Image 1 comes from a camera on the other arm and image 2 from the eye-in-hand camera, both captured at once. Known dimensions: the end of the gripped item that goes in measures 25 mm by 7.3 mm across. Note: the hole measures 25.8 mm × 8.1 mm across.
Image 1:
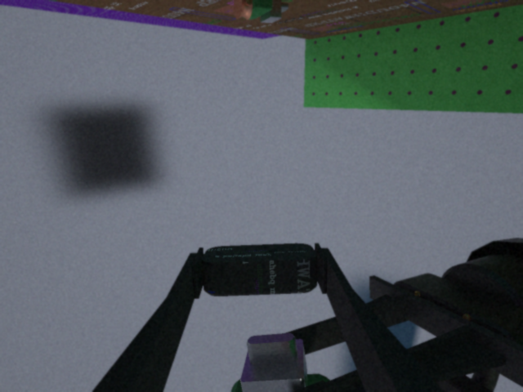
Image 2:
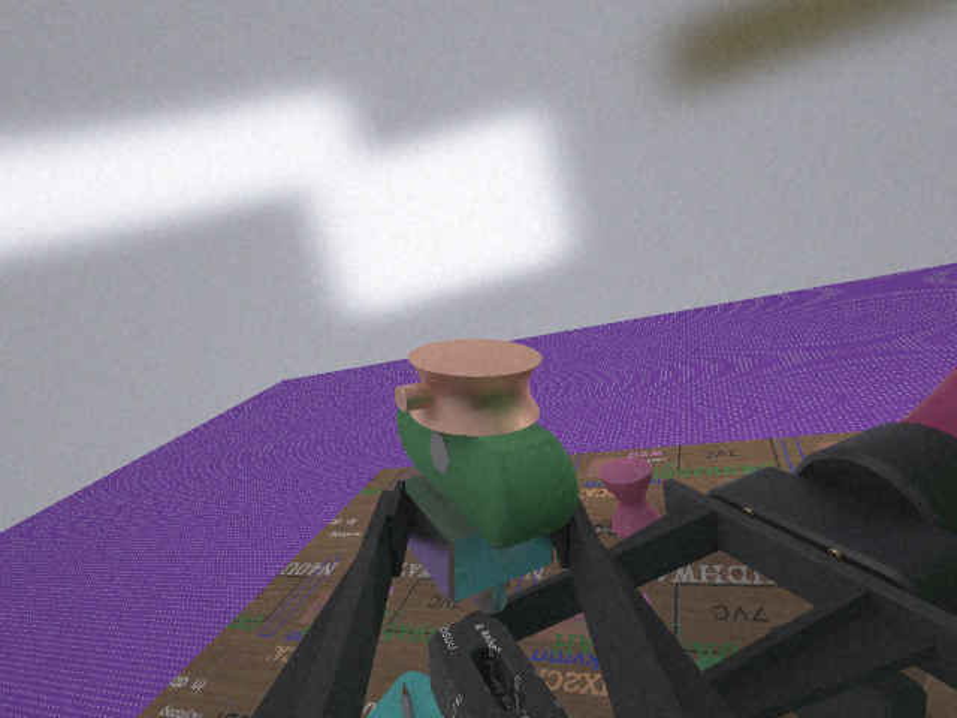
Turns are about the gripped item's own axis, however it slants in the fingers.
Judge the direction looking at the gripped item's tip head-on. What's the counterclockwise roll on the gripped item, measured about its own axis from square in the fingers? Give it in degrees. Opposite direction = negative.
-28
